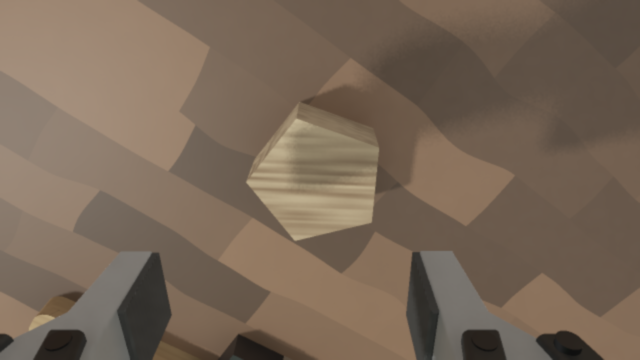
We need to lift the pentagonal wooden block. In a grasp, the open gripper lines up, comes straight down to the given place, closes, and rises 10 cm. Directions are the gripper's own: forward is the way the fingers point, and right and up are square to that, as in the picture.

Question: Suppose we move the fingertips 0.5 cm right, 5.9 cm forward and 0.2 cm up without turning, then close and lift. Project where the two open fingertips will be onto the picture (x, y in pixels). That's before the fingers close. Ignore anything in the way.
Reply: (229, 179) and (394, 178)

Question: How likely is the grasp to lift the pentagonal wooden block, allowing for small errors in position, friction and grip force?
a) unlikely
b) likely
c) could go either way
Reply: b
